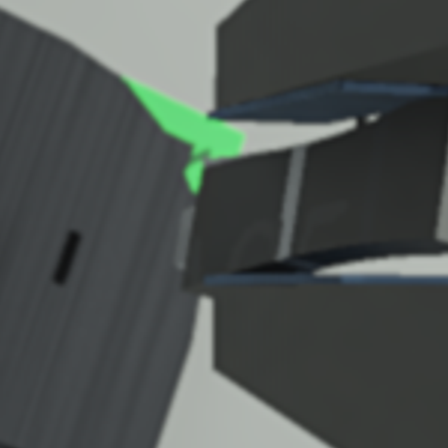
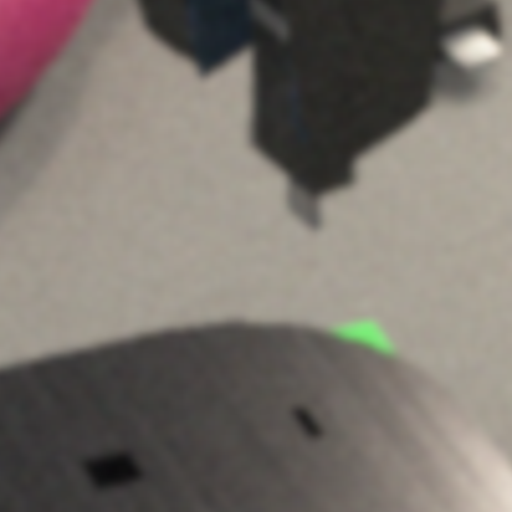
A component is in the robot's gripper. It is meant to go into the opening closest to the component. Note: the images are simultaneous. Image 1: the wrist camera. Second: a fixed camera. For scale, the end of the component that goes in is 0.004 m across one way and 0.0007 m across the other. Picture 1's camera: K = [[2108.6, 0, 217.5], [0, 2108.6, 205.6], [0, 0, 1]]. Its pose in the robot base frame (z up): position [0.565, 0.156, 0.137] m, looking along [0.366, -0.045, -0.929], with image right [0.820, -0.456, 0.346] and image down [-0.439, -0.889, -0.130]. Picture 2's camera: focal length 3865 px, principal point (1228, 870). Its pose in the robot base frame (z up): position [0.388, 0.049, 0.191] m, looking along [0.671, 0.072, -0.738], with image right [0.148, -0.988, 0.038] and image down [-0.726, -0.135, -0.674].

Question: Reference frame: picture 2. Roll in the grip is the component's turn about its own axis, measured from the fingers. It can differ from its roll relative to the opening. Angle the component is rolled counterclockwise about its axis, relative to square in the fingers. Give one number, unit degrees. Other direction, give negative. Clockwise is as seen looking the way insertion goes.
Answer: -13

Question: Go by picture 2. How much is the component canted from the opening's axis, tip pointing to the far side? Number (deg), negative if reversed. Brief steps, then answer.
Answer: If it were straight, the component would be seen about 55° from end-on
It's seen about 58° from end-on
Its rear end leans 58 - 55 = 3° to the far side, so its tip points to the near side
Answer: -3

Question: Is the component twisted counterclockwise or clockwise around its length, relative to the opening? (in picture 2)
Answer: counterclockwise
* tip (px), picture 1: (182, 239)
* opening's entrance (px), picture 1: (67, 257)
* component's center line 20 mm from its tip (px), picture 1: (336, 200)
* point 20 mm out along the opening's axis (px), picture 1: (184, 241)
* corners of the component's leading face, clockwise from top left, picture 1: (182, 210), (192, 212), (182, 268), (173, 265)
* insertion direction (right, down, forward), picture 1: [-0.46, 0.08, 0.88]
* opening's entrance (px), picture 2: (307, 422)
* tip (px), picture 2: (304, 218)
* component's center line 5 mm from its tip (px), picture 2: (302, 162)
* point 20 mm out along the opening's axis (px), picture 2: (305, 216)
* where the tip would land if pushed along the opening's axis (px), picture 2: (306, 421)
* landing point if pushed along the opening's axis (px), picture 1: (67, 255)
